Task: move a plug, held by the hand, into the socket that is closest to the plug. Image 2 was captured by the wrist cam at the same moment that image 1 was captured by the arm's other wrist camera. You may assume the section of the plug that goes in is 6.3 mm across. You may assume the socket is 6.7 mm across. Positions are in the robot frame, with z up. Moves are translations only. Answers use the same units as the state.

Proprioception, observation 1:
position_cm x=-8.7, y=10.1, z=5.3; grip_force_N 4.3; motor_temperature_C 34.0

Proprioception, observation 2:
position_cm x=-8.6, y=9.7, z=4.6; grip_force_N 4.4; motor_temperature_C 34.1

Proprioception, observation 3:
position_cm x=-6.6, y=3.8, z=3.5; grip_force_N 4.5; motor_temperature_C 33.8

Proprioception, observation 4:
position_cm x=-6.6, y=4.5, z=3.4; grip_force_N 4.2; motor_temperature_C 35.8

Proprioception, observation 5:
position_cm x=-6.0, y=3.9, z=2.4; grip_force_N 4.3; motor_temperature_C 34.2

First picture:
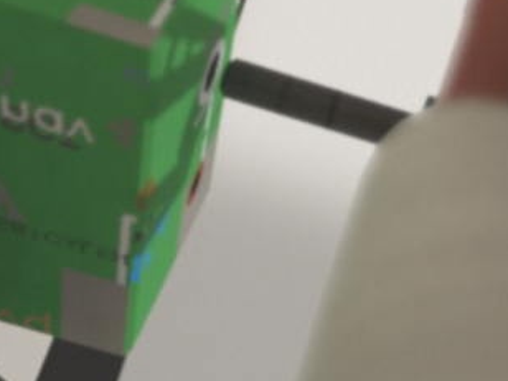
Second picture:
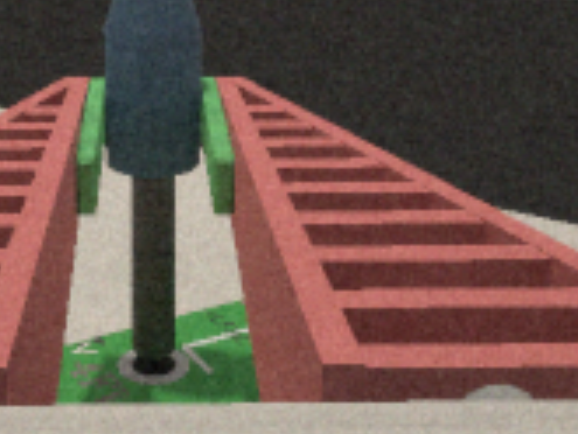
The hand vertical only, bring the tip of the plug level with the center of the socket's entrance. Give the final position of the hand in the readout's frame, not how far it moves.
x=-6.0, y=3.9, z=2.2
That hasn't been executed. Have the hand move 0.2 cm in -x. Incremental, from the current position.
x=-0.2, y=0.0, z=0.0
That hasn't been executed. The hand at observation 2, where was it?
x=-8.6, y=9.7, z=4.6
